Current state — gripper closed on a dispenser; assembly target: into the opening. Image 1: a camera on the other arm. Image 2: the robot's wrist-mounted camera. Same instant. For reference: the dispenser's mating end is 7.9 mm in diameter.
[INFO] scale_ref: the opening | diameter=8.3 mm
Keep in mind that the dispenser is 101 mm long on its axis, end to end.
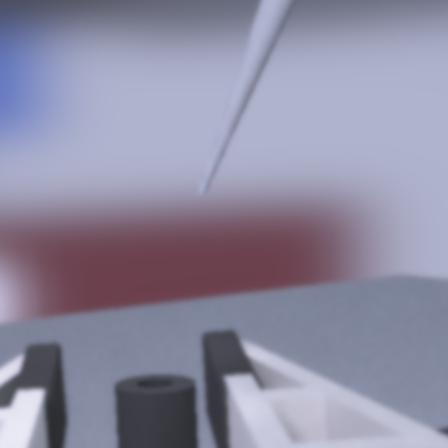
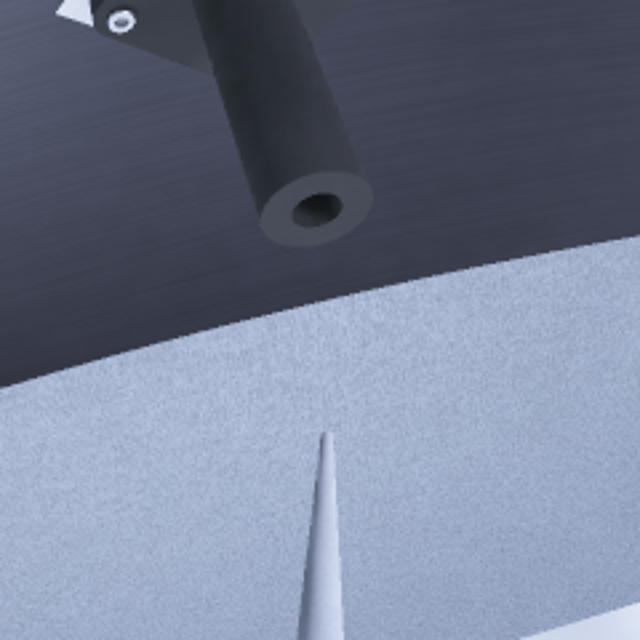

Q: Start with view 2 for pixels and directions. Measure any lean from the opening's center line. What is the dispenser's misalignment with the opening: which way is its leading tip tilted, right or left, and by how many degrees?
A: Right, 13.1 degrees
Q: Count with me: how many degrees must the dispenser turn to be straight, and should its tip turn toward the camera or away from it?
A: 21.1 degrees, toward the camera.
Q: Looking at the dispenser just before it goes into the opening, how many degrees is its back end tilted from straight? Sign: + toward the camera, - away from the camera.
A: +21.1°
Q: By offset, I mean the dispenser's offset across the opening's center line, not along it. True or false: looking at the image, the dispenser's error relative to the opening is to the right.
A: False
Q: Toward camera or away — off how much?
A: 8 mm toward the camera.
